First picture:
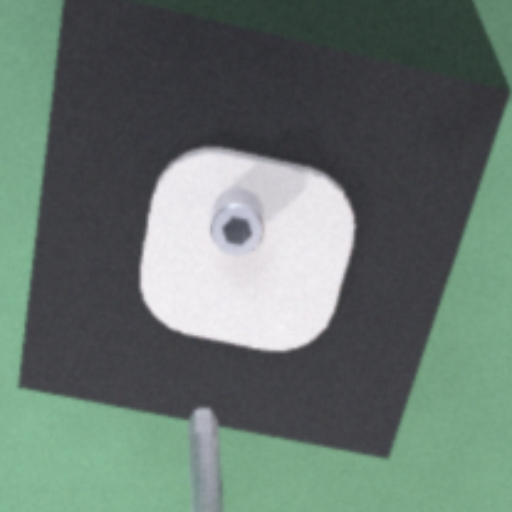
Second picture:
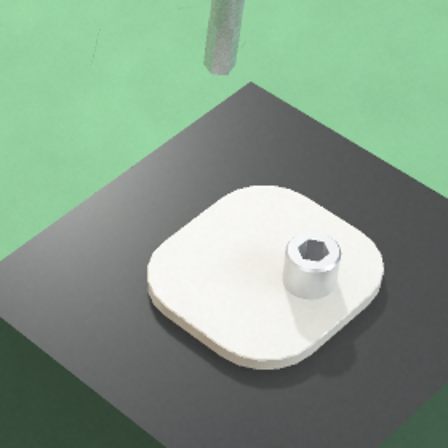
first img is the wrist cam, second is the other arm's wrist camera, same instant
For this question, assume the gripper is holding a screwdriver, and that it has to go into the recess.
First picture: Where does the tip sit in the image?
[202, 420]
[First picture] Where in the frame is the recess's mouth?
[237, 231]
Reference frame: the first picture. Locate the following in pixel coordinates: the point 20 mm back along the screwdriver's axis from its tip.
[205, 474]
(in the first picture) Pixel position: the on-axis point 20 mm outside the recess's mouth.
[236, 282]
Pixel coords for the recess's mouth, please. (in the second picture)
[313, 250]
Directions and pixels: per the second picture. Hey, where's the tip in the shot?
[219, 66]
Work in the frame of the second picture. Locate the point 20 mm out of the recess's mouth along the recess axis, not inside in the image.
[326, 160]
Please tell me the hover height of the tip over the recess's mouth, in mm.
24.8
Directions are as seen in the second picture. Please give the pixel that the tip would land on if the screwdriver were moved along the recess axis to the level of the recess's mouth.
[213, 180]
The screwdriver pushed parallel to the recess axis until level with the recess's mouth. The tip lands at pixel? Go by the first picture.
[205, 351]
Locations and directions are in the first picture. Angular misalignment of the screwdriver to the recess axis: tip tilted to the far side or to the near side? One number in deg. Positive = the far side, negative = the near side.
6
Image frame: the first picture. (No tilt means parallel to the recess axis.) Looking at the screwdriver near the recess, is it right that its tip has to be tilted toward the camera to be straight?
Yes
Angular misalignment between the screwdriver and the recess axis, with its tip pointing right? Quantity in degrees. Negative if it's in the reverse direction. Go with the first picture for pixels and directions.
-2
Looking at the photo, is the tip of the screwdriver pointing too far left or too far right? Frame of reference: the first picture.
It's pointing too far left.
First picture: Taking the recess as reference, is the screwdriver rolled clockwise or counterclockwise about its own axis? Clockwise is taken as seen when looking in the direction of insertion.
counterclockwise
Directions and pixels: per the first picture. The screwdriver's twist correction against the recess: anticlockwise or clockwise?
The twist correction is clockwise.
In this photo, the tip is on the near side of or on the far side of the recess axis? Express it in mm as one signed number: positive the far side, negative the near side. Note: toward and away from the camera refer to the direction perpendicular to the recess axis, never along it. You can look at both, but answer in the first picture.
23.0
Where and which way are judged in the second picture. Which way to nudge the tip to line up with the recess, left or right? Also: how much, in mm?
18.1 mm right
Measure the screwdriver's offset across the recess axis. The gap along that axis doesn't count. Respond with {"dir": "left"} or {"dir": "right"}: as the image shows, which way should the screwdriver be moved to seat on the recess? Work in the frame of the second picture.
{"dir": "right"}
